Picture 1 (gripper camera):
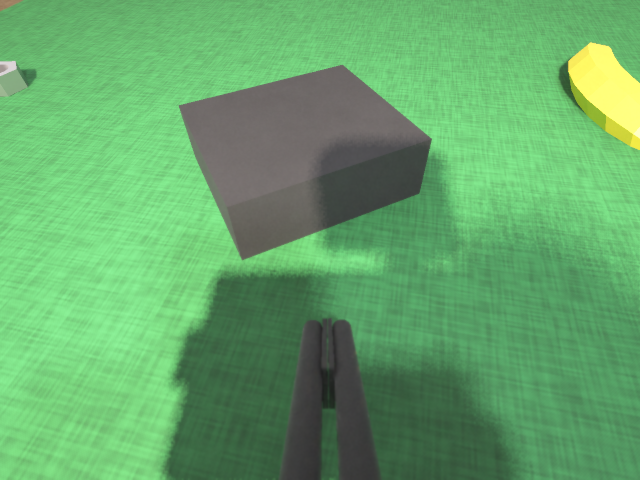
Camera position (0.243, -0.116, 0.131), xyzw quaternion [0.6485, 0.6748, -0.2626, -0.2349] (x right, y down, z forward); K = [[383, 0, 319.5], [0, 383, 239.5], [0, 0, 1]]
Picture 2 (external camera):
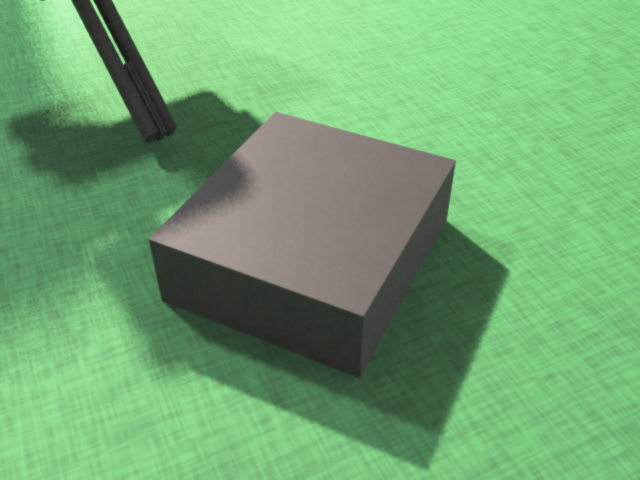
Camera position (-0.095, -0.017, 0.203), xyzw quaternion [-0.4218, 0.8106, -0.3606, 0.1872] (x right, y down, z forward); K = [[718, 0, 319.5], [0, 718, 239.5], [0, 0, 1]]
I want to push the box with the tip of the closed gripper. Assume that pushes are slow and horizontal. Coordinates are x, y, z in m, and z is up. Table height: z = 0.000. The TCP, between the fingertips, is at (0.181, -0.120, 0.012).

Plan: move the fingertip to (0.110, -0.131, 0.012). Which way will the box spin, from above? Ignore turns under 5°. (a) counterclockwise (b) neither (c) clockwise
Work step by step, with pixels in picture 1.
The push goes from (327, 333) to (307, 192).
In picture 1, it goes mostly up.
The center of mass is at (298, 149). Projected to the push's height, it's at (299, 156).
The push's line passes through the center of mass.
Pushing up, through the center of mass, slides it with almost no turn.
Answer: b
